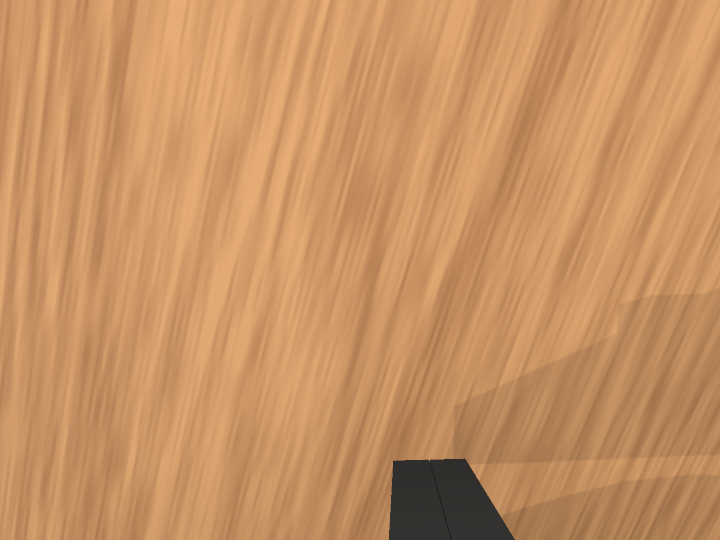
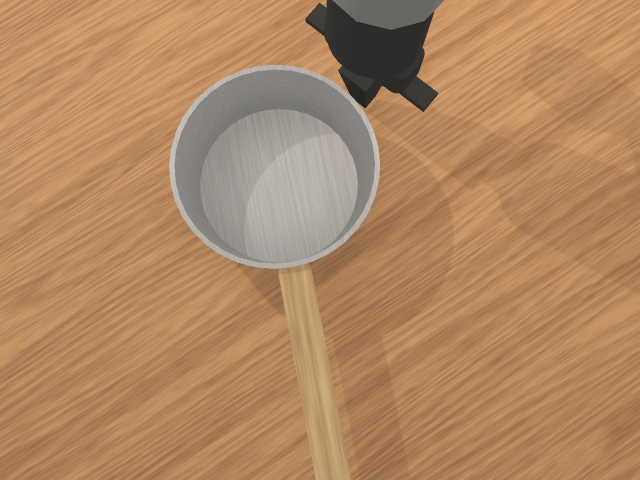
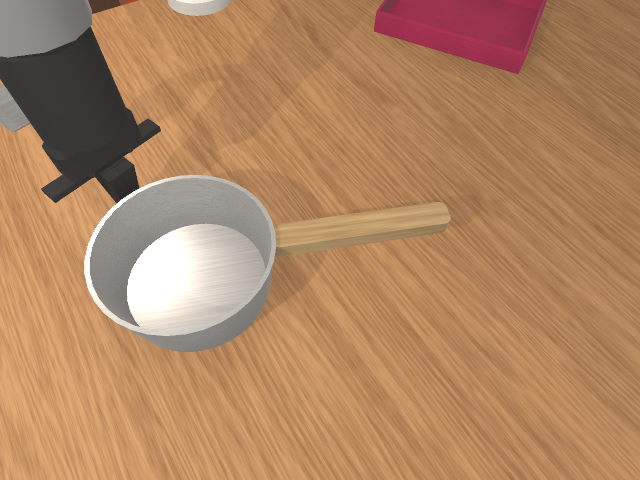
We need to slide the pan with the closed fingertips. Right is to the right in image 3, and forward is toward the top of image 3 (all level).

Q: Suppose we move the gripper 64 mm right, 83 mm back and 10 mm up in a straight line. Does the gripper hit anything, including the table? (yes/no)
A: yes
